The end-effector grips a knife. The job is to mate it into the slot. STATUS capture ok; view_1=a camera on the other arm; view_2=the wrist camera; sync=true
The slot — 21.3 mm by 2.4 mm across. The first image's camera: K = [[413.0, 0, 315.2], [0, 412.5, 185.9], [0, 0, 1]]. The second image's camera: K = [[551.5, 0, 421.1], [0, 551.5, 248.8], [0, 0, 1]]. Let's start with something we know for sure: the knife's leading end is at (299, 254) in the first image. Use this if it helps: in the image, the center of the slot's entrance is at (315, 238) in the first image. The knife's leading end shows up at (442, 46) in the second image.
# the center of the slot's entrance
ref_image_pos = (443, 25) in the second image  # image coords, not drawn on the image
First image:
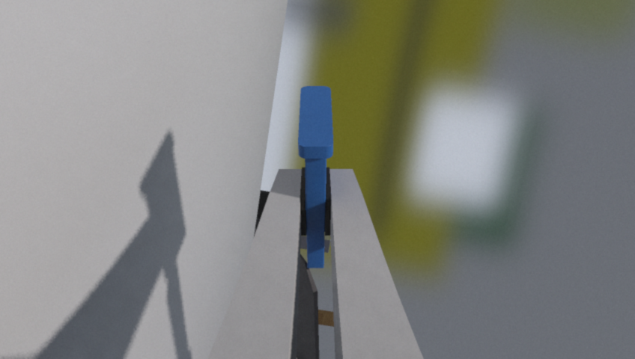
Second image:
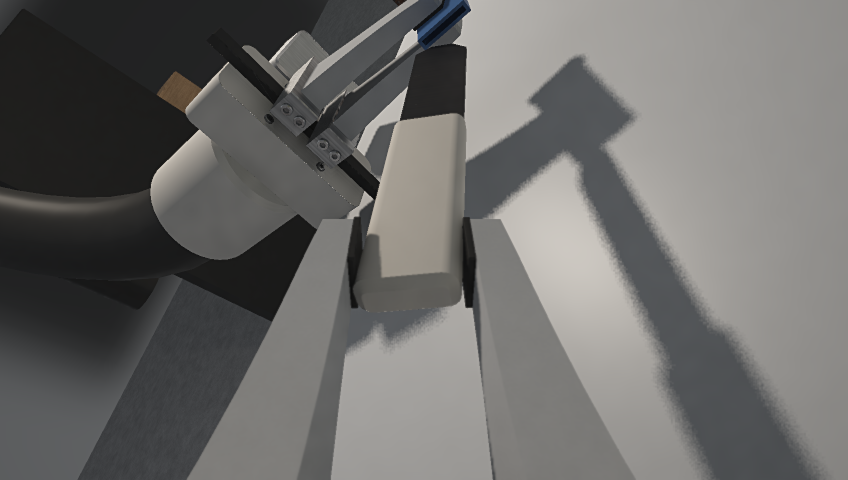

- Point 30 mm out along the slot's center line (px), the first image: (315, 288)
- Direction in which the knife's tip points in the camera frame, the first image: [-0.02, -0.79, -0.61]
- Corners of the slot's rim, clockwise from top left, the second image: (421, 41), (462, 5), (466, 9), (425, 45)
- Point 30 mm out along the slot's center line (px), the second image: (447, 47)
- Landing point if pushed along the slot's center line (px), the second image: (441, 44)
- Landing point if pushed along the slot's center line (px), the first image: (299, 250)
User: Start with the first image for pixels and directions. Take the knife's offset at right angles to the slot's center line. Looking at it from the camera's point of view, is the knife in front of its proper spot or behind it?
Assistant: front
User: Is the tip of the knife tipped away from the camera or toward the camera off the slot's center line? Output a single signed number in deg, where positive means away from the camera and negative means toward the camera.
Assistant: 6
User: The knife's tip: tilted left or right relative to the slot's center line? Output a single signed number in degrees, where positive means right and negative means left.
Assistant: -1
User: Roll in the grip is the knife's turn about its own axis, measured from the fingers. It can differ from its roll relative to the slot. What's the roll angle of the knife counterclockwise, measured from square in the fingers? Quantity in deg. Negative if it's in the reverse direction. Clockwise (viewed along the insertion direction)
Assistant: 11
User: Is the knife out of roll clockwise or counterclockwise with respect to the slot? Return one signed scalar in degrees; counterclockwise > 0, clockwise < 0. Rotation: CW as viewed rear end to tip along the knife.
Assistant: -30
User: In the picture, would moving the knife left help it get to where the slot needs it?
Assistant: No
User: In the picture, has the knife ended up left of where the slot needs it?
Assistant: Yes
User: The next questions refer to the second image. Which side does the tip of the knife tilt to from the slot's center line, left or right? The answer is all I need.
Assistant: Right
